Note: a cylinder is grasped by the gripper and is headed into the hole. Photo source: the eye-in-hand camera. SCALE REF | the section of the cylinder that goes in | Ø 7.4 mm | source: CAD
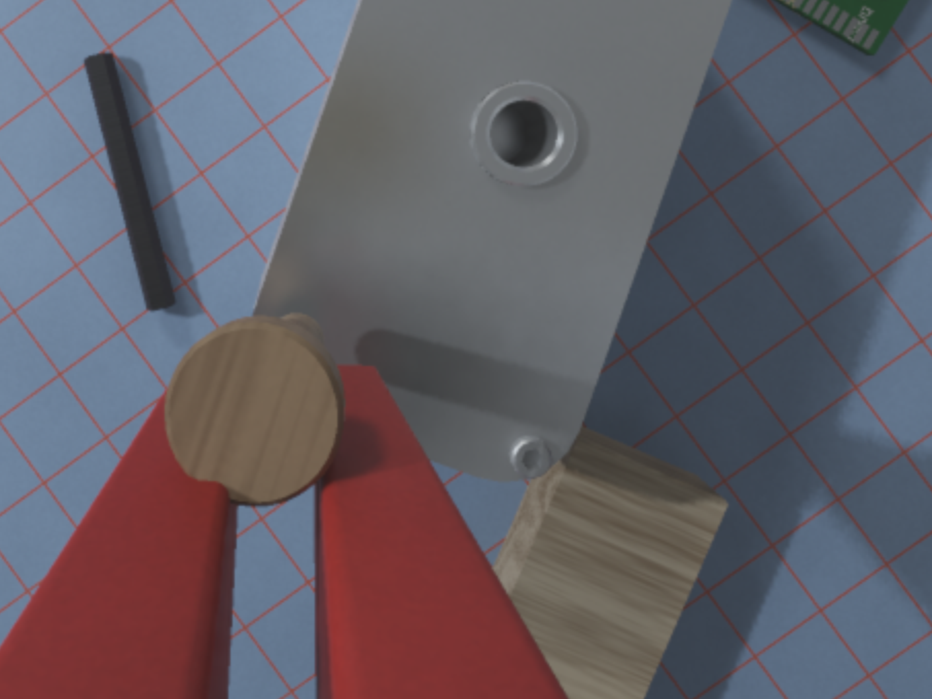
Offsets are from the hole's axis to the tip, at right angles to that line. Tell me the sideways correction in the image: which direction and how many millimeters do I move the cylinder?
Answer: Right, 32 mm

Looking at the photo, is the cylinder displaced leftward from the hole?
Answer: Yes

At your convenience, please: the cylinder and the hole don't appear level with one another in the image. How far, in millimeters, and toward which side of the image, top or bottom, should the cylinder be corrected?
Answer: Toward the top, 28 mm

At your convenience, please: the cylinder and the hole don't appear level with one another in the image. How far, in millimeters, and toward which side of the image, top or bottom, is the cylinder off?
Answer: Toward the bottom, 28 mm

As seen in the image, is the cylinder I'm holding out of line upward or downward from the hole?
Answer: downward

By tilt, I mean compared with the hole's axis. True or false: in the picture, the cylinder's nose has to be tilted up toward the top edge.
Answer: True

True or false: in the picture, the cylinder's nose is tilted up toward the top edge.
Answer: False

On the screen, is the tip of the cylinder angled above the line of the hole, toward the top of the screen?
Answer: No

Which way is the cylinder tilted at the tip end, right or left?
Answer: Right

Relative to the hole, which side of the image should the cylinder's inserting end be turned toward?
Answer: Left

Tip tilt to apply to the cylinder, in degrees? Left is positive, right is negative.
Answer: +4°
